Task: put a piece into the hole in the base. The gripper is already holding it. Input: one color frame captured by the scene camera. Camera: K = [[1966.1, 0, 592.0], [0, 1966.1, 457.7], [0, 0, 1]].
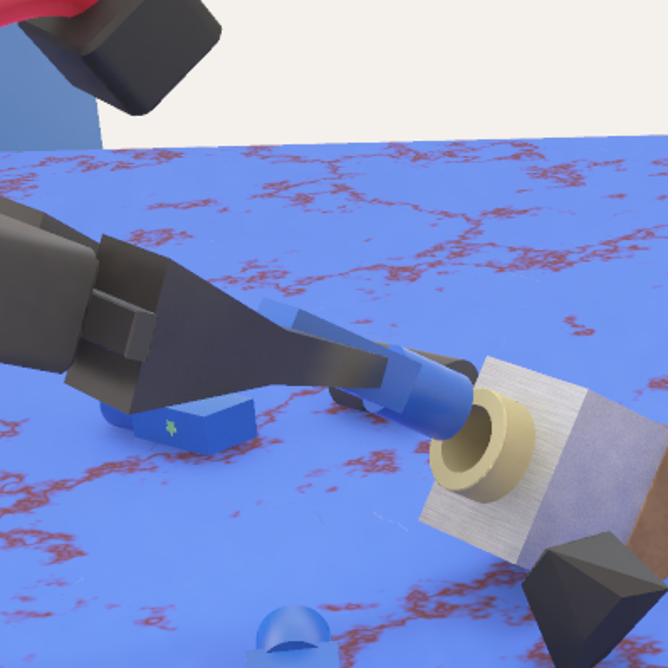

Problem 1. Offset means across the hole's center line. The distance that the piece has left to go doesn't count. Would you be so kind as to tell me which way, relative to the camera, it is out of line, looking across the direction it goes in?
Away from the camera
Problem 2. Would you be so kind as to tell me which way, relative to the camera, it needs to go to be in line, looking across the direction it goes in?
Toward the camera
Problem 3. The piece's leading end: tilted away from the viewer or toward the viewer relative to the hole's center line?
toward
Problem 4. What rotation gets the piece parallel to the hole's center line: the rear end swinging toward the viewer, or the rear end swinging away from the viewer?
toward
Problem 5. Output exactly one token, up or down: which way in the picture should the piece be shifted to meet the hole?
down
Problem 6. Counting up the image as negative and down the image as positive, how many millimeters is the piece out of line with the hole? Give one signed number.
-6.2 mm
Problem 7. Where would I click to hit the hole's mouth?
(466, 438)
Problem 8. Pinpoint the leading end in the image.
(452, 408)
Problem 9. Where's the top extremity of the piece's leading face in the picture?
(466, 378)
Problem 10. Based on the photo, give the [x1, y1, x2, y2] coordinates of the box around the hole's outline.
[441, 404, 491, 472]
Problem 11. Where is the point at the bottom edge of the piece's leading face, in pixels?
(439, 439)
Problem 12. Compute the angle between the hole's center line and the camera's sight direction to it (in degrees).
51°
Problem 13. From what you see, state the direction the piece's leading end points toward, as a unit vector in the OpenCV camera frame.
[0.75, 0.34, 0.57]
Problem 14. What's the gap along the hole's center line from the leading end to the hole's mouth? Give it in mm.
5.3 mm
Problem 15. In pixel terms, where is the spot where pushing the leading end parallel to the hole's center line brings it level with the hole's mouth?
(465, 414)
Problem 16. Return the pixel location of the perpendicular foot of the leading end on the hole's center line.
(453, 432)
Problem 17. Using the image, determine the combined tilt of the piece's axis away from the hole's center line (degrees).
8°
